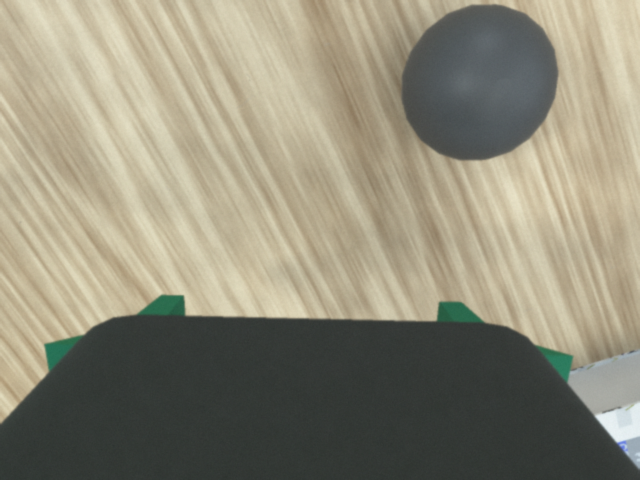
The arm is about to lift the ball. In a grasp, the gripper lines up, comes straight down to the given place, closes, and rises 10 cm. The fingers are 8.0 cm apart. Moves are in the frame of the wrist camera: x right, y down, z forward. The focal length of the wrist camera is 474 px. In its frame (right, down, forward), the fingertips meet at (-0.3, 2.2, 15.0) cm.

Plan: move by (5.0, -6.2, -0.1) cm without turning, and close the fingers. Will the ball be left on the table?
No.
